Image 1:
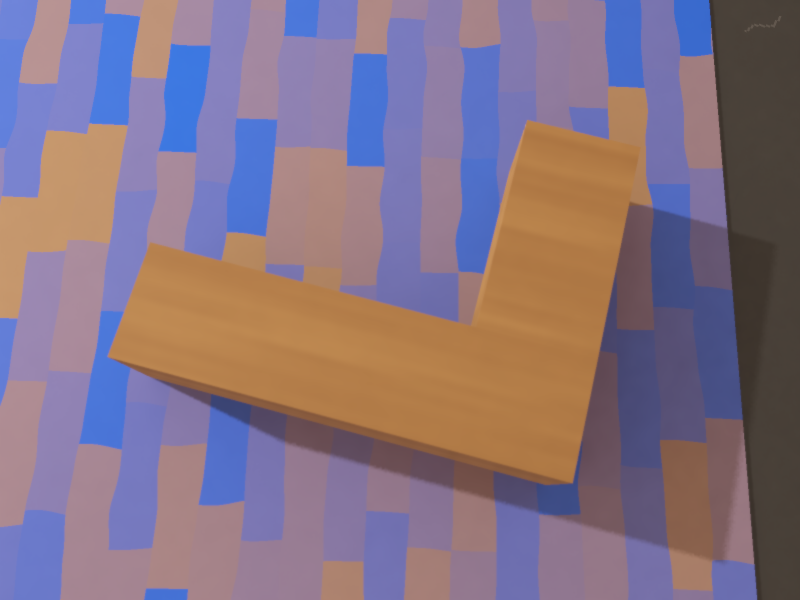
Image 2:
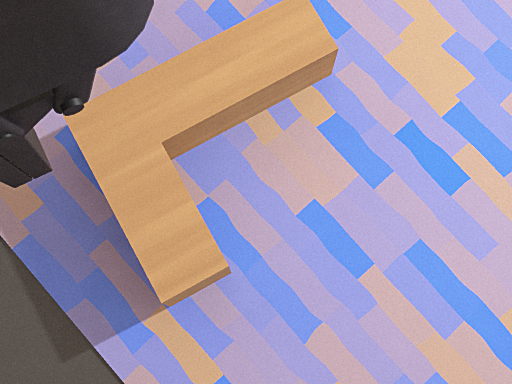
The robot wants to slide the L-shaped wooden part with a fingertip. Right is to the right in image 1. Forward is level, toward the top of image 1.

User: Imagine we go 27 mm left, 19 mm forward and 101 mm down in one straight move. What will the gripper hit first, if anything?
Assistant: The L-shaped wooden part
